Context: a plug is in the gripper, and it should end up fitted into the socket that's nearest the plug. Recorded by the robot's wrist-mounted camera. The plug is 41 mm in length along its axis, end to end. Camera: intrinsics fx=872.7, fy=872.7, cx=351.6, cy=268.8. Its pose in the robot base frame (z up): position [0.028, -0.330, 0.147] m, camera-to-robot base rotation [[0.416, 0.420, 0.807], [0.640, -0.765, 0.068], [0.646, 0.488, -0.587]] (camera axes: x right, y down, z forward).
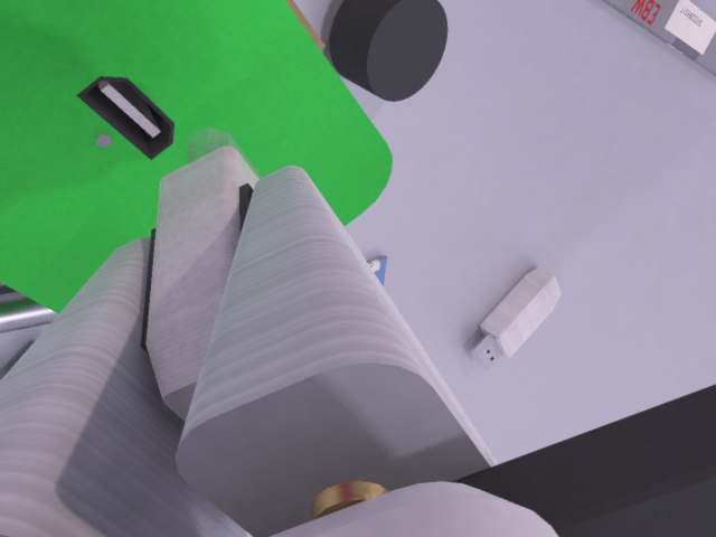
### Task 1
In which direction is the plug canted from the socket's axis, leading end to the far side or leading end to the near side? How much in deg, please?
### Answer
Far side, 12°
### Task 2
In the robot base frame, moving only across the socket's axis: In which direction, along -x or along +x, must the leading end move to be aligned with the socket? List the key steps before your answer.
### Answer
Move right ≈ -8.4 mm, along [0.25, 0.93, 0.28]
Move to the far side ≈ -3.9 mm, along [0.97, -0.24, -0.07]
x: -8.4 × 0.25 + -3.9 × 0.97 = -5.9 mm
Final answer: -x
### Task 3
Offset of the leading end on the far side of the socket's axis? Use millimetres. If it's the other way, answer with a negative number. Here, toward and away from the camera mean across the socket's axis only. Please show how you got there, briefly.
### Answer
Leading end at (234, 166), socket at (133, 115)
Gap along the axis ≈ 13.2 mm
Pushed straight in, it lands at (199, 107)
Its miss has a component of 23.1 px to the far side
Scale that way ≈ 5.86 px/mm
Offset = 23.1 / 5.86 = 3.9 mm
Final answer: 3.9
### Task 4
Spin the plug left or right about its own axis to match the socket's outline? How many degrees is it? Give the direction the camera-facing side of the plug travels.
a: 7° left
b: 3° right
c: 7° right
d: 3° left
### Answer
d
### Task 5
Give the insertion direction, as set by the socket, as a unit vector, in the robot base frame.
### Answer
[0.00, 0.29, -0.96]
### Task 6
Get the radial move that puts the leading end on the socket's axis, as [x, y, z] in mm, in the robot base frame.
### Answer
[-5.9, -6.8, -2.0]
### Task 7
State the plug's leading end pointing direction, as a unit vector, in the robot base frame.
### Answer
[0.26, 0.50, -0.83]
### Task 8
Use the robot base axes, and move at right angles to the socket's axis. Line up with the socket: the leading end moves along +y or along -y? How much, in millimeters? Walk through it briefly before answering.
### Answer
Move right ≈ -8.4 mm, along [0.25, 0.93, 0.28]
Move to the far side ≈ -3.9 mm, along [0.97, -0.24, -0.07]
y: -8.4 × 0.93 + -3.9 × -0.24 = -6.9 mm
Final answer: -y, 6.9 mm
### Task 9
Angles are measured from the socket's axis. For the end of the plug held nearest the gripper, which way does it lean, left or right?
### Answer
left
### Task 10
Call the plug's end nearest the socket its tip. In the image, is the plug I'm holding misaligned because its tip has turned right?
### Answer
Yes
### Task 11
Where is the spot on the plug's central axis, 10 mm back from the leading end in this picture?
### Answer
(234, 215)
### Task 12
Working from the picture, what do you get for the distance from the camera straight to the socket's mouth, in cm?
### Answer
12.2 cm
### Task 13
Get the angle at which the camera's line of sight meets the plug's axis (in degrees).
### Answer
36°
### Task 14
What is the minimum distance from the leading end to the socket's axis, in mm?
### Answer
9.2 mm
